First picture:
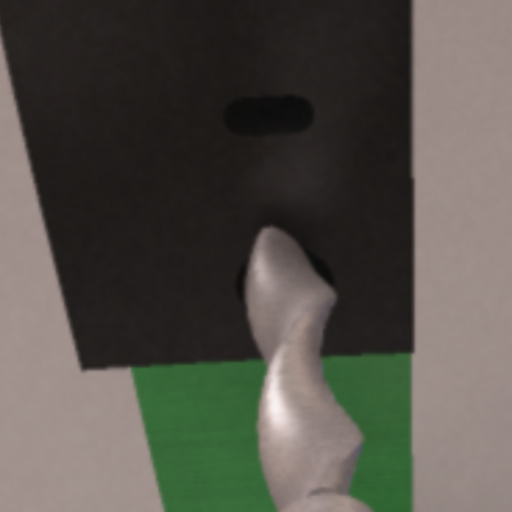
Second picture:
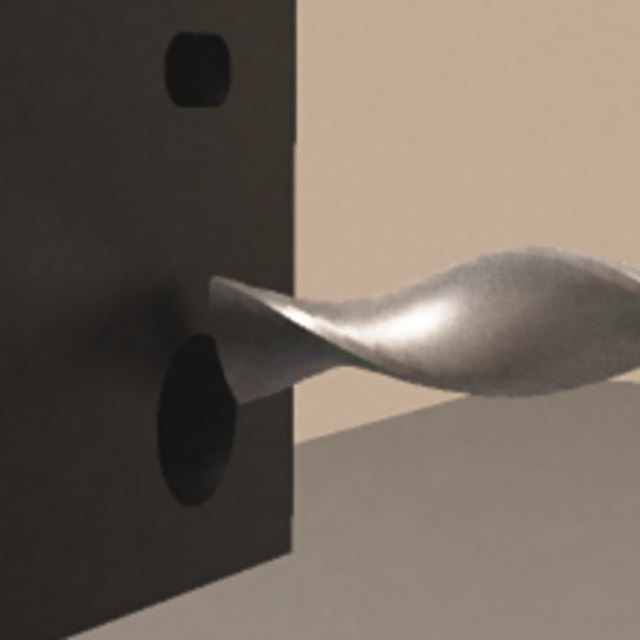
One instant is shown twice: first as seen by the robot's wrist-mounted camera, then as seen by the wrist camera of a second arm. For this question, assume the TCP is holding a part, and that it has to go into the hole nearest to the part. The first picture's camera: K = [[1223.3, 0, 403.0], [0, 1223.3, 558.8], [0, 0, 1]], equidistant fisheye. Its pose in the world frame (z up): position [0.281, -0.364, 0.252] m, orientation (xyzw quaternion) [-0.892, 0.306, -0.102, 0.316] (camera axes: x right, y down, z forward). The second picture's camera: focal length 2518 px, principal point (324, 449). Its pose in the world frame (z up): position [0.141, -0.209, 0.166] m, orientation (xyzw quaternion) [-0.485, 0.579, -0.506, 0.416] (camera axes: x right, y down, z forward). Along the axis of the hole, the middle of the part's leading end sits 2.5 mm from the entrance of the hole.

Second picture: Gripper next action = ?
Swing the part's back end 6.4 degrees down in the image and 5.0 degrees toward the camera, pivoting on its leading end. Move the part 7.0 mm down in the image. Then guide it straight in.
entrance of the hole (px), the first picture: (285, 285)
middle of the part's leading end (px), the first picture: (285, 259)
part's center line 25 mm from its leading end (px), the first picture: (299, 358)
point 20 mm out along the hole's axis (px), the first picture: (281, 375)
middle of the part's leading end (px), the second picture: (228, 340)
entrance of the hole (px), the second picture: (198, 420)
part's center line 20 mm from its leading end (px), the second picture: (453, 326)
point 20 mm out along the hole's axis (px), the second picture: (413, 435)
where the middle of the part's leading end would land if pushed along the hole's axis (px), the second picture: (201, 339)
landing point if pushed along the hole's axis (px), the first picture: (286, 248)
